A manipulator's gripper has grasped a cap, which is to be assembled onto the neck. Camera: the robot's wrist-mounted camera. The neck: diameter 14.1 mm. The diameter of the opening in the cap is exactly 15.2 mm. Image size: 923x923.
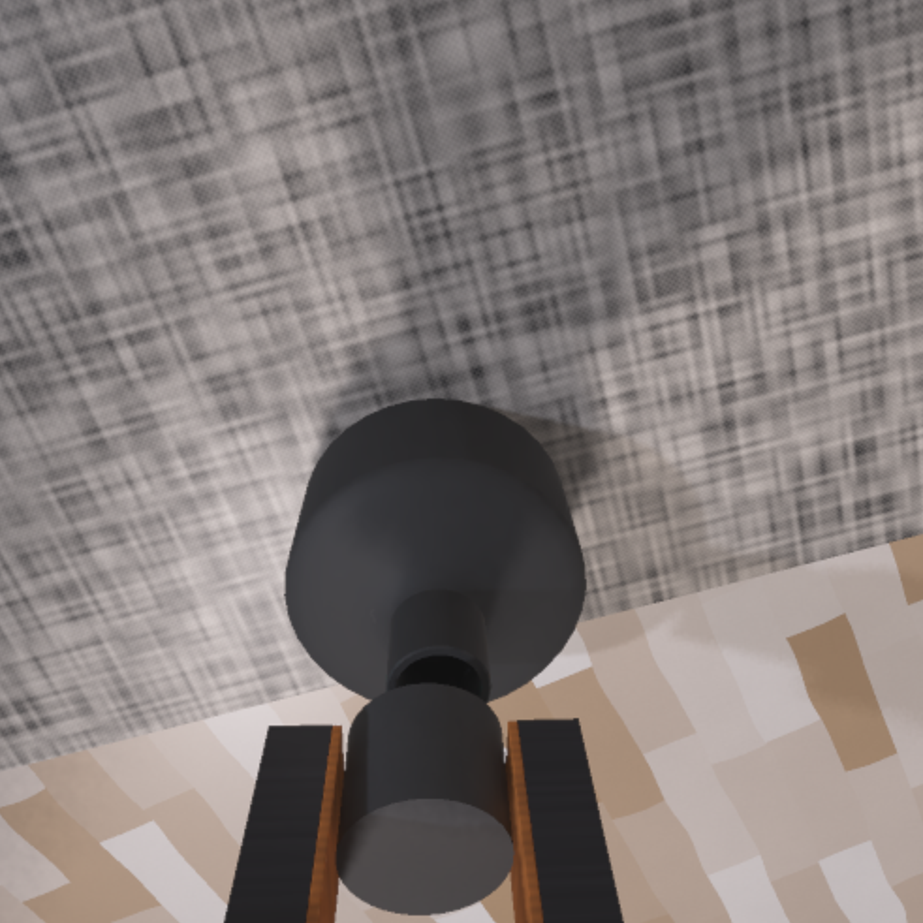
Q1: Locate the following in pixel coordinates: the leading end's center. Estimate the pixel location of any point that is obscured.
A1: (425, 739)
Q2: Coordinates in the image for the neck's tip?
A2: (438, 689)
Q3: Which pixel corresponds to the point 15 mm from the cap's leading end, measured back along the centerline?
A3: (425, 845)
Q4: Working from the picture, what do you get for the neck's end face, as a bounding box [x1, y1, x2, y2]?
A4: [385, 647, 491, 730]
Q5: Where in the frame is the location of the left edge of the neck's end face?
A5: (385, 691)
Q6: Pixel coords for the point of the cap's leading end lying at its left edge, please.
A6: (348, 741)
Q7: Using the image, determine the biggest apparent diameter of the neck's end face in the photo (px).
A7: 106 px
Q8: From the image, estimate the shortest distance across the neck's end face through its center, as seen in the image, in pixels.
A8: 83 px
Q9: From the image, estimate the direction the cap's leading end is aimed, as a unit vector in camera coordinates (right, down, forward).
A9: [-0.06, -0.45, 0.89]
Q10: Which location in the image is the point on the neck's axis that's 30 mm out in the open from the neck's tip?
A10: (442, 893)
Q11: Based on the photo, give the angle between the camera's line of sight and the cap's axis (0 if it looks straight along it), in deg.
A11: 48 degrees
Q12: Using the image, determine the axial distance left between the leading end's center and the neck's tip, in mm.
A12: 7.1 mm
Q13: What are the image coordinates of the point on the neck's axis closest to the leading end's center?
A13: (439, 728)
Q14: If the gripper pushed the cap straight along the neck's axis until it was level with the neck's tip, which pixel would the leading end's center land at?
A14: (425, 699)
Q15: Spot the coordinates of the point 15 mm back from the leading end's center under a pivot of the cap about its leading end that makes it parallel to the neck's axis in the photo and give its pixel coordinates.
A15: (425, 839)
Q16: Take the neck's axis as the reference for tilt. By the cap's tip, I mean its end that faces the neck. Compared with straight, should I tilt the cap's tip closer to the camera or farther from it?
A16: Farther from the camera.
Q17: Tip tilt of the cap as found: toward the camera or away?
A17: As found, the tip is tilted 4° toward the camera.
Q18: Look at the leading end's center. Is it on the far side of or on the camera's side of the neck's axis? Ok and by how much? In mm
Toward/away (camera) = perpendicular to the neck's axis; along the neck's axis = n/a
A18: Far side, 1.6 mm
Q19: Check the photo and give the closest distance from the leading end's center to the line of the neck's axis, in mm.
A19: 2.4 mm
